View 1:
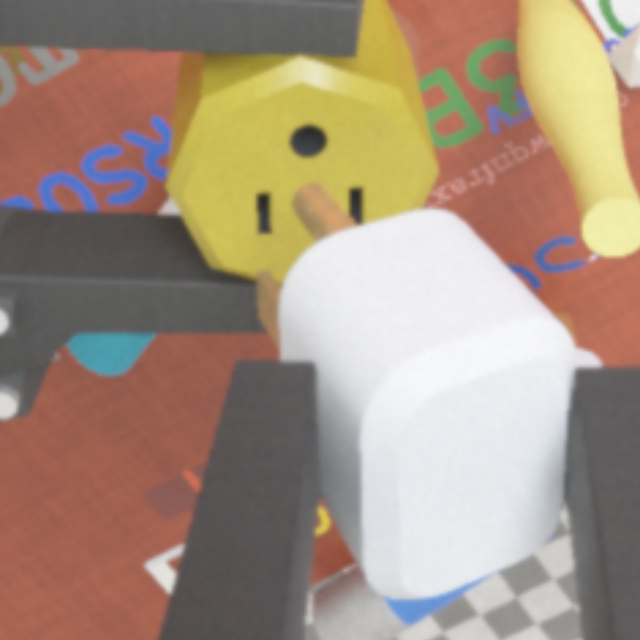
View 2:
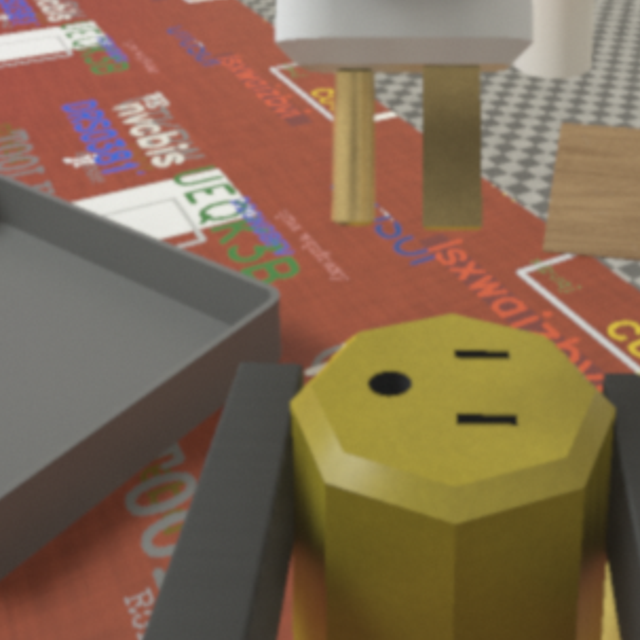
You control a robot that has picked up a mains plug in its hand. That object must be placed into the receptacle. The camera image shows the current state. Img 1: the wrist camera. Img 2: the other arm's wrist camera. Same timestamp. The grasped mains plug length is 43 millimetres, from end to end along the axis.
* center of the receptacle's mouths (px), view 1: (309, 178)
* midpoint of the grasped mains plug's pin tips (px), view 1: (310, 240)
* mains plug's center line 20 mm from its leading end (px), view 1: (380, 336)
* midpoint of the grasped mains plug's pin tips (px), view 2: (405, 224)
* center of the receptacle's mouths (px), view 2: (440, 384)
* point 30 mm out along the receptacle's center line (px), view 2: (445, 139)
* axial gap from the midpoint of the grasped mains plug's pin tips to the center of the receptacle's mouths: 20.2 mm
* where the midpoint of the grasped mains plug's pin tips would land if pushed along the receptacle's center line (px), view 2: (403, 386)
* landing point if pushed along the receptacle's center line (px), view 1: (304, 151)

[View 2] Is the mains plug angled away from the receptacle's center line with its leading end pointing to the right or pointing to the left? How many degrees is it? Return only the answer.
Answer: 1° right

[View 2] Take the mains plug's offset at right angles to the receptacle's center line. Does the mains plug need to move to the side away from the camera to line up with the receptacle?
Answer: Yes

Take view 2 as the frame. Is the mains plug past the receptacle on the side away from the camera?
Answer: No

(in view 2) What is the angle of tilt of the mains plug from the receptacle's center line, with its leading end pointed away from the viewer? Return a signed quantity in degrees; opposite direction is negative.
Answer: -20

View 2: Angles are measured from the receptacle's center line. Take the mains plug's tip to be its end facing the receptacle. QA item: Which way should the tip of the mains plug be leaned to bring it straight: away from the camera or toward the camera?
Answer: The tip should be leaned 20° away from the camera.

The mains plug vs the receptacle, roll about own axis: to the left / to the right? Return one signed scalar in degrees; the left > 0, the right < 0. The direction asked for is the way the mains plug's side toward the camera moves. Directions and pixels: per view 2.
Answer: 0
